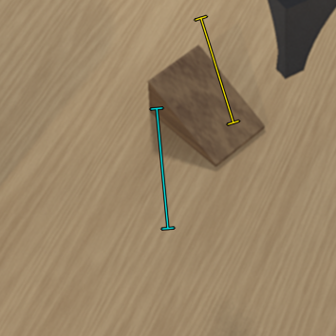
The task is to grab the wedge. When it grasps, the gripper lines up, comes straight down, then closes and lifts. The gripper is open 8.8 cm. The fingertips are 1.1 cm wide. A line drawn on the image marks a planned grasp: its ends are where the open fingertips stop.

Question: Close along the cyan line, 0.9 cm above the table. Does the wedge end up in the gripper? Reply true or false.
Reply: false
